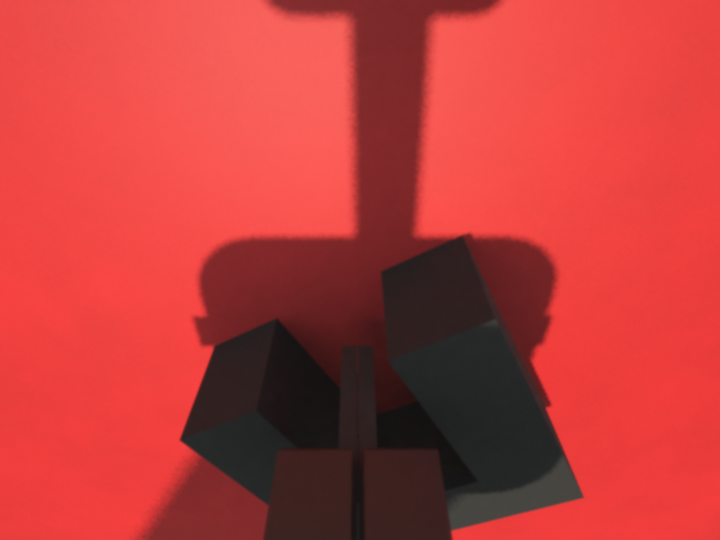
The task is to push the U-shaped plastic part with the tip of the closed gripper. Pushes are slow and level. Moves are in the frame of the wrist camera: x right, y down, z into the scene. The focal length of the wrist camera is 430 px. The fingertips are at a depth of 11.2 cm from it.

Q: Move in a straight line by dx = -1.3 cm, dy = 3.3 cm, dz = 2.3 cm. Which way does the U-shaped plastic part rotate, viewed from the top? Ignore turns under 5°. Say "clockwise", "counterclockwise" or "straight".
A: counterclockwise

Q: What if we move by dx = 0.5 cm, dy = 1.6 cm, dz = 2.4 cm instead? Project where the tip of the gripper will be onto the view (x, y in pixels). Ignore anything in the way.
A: (372, 405)

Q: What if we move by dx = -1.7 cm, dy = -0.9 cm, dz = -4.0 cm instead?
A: (253, 374)
